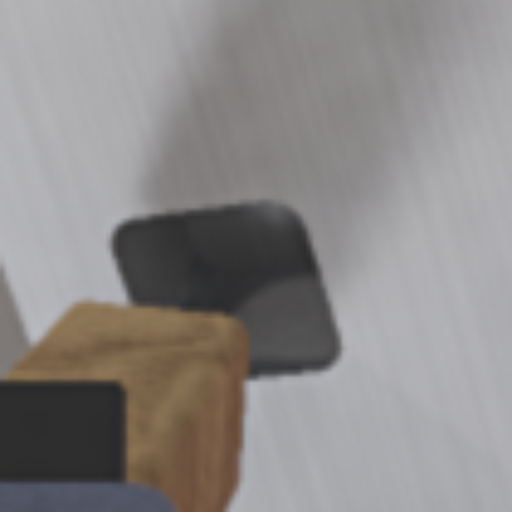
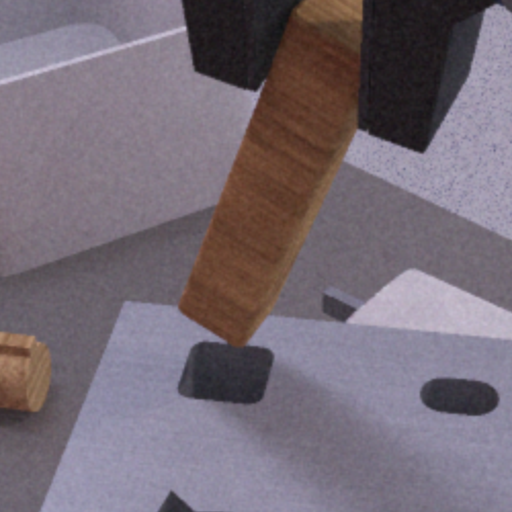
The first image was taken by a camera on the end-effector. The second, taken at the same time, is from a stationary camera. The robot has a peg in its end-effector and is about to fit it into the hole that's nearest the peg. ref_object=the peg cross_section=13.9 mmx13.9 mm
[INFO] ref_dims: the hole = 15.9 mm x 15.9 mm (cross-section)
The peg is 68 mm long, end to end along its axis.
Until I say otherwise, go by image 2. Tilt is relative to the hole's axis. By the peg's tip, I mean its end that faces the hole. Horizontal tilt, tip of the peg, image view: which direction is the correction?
Right
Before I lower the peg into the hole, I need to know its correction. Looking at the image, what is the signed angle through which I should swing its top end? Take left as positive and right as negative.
18°
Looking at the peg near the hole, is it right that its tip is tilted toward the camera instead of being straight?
No
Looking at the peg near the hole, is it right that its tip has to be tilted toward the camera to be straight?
Yes
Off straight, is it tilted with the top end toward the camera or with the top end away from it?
Top toward
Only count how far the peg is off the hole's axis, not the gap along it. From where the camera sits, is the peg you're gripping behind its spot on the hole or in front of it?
Behind
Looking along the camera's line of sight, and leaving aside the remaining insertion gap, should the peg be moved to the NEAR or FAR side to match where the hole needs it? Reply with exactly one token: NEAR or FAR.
NEAR
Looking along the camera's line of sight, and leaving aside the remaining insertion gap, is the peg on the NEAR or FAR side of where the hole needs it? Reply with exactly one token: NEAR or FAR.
FAR
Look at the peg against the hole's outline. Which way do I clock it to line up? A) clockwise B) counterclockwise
B
